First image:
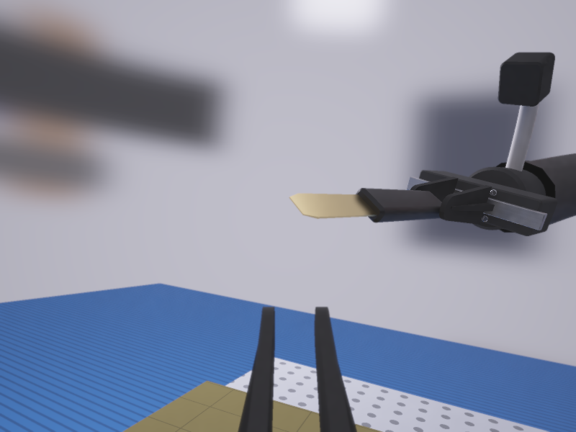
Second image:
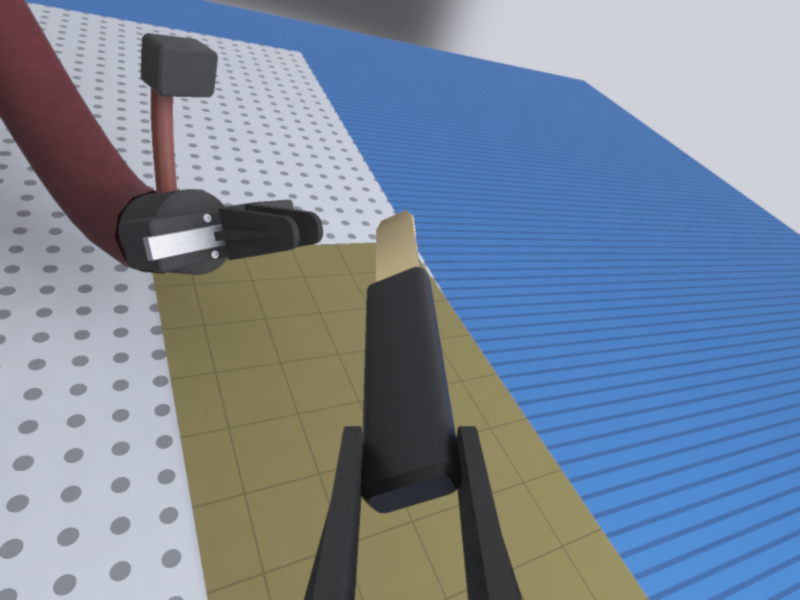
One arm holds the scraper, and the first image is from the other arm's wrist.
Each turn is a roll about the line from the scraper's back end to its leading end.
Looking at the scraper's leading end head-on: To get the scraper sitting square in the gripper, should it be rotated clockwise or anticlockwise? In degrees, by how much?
Anticlockwise, 24°
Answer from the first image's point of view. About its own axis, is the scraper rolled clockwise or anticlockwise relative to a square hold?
Clockwise
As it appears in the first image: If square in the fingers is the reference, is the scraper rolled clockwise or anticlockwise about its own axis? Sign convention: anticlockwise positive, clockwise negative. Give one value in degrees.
-24
